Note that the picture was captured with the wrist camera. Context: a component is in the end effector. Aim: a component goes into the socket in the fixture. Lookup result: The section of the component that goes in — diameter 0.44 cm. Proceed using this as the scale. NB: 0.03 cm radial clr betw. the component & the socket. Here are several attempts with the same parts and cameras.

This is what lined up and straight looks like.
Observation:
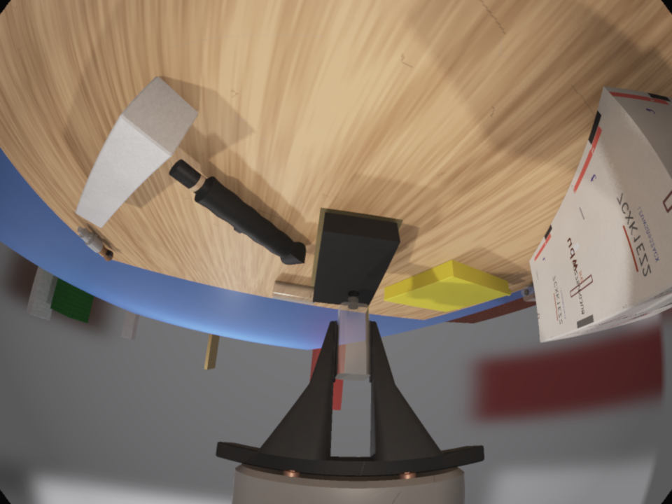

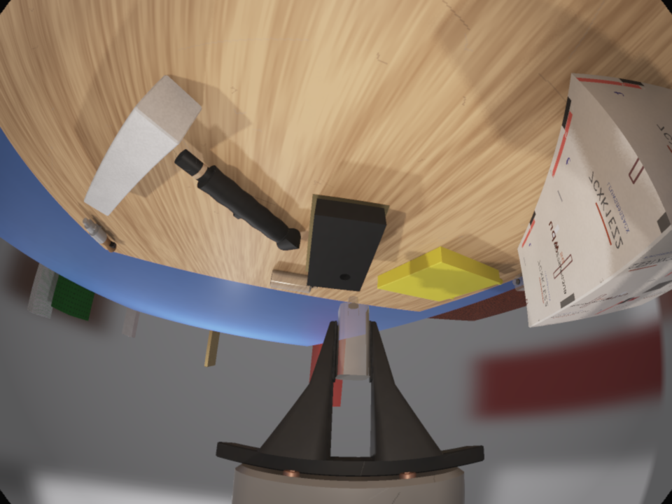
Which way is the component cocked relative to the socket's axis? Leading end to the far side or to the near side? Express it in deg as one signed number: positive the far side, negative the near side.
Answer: -2
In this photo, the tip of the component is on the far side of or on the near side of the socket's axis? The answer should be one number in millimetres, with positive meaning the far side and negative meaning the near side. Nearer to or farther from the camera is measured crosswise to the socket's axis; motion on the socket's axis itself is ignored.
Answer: -1.2
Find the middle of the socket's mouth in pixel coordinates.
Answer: (345, 277)
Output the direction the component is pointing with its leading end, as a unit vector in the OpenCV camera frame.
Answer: [0.04, -0.78, 0.63]

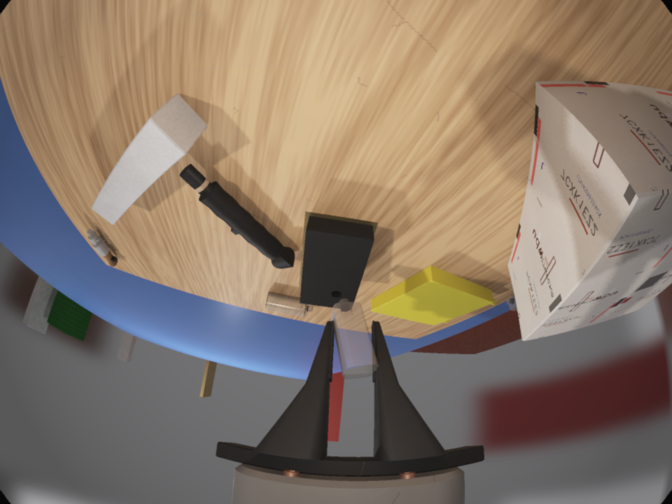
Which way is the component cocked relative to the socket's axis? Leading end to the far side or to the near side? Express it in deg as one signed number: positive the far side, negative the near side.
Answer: 3
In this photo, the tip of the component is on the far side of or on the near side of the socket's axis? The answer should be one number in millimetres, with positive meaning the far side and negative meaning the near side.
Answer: -5.3
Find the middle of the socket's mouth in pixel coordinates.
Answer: (336, 294)
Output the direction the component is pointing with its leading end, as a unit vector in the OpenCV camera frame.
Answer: [-0.15, -0.61, 0.77]

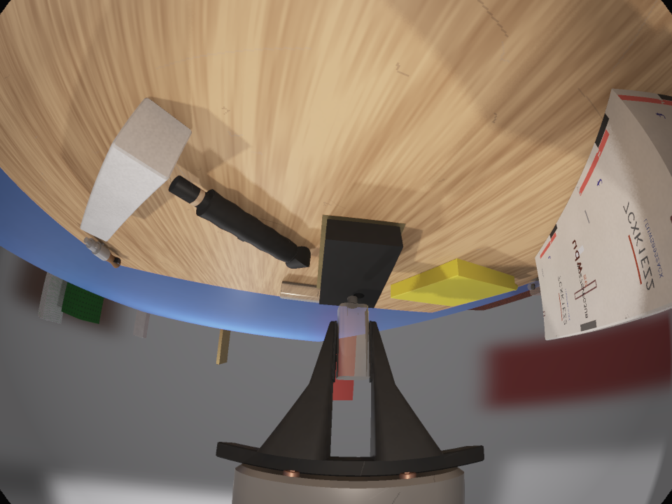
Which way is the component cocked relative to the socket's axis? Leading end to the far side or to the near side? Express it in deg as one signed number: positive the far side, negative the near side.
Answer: -3
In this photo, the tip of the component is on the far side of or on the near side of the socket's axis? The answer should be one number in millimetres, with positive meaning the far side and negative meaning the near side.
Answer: -2.7
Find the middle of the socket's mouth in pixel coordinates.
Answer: (358, 295)
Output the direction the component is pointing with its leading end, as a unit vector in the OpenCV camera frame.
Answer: [0.02, -0.81, 0.59]

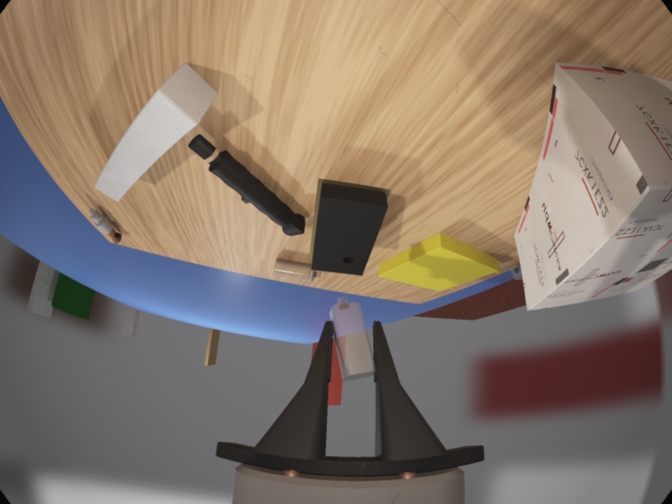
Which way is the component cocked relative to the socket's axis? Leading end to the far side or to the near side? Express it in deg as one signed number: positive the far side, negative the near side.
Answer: -2
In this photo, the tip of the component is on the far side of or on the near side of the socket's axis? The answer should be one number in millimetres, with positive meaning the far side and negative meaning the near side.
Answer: 0.1
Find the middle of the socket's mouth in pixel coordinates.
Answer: (348, 260)
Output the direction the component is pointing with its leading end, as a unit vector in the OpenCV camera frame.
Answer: [-0.18, -0.76, 0.63]

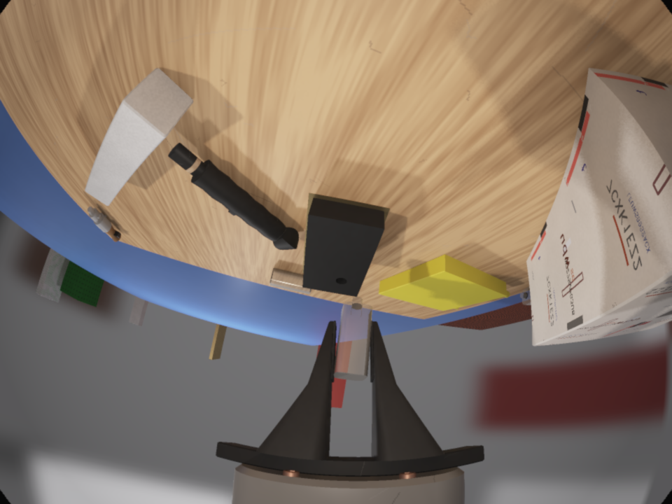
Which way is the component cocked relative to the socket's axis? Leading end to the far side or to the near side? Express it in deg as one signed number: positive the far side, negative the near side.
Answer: 0
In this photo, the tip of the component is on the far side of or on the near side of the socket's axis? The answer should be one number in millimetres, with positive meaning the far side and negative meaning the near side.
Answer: 1.9
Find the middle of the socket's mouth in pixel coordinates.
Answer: (341, 281)
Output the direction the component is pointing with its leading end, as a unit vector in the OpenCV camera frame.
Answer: [0.13, -0.75, 0.65]
